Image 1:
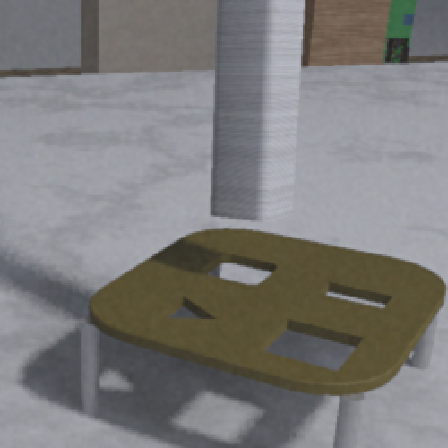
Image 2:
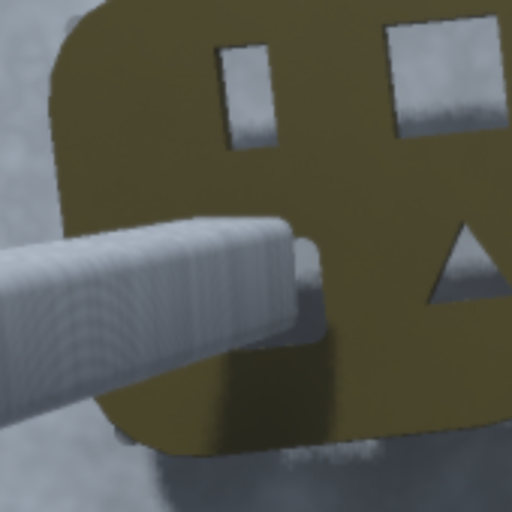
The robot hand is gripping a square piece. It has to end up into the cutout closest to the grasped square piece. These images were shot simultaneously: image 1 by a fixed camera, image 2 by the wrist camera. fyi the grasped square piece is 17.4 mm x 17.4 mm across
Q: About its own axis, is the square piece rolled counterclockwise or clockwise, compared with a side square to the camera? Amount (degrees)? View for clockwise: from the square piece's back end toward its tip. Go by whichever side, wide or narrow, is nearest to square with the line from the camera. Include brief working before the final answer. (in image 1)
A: Across its tip, its midline runs from [223, 211] to [280, 217]
Square to the camera, that would run from [218, 213] to [284, 215]
So it's rolled about 29° clockwise
Answer: clockwise, 29 deg

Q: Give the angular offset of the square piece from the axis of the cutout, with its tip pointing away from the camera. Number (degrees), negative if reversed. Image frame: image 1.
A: -9

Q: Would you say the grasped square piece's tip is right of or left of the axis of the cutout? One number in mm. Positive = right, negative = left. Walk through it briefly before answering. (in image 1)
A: Tip at [251, 214], cutout at [239, 268]
Gap along the axis ≈ 17.5 mm
Pushed straight in, it lands at [246, 274]
Its miss has a component of 7.5 px right
Scale that way ≈ 3.65 px/mm
Offset = 7.5 / 3.65 = 2.1 mm
Answer: +2.1

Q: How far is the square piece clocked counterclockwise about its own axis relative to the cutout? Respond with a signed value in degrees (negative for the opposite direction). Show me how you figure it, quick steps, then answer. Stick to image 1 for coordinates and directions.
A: Across its tip, its midline runs from [223, 211] to [280, 217]
Matched to the cutout, that would run from [221, 211] to [282, 217]
So it's rolled about 6° clockwise
Answer: -6

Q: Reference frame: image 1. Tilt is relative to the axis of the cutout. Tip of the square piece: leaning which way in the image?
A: Right

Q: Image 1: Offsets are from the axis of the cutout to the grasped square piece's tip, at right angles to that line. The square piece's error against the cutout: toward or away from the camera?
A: Toward

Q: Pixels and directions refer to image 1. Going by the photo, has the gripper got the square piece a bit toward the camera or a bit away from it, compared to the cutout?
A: A bit toward the camera, 4.2 mm.
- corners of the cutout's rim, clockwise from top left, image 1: [197, 272], [224, 252], [281, 265], [256, 285]
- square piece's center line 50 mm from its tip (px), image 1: [260, 17]
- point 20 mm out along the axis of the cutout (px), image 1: [244, 200]
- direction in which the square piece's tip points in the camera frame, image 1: [0.01, 0.96, 0.27]
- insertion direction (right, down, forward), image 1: [0.00, 0.91, 0.42]
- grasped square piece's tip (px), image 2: [241, 274]
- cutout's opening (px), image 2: [269, 294]
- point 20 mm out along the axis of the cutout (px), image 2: [216, 300]
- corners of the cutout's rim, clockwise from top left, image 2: [209, 247], [316, 236], [328, 341], [222, 353]
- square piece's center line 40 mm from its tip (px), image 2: [66, 318]
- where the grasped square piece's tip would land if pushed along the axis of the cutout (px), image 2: [285, 271]
